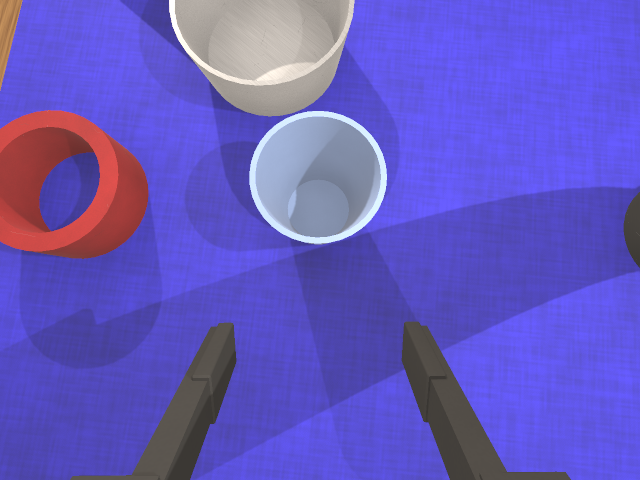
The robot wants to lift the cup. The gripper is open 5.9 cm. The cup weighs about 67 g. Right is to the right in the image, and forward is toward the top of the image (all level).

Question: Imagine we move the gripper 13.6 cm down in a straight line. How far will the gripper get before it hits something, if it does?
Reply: All the way
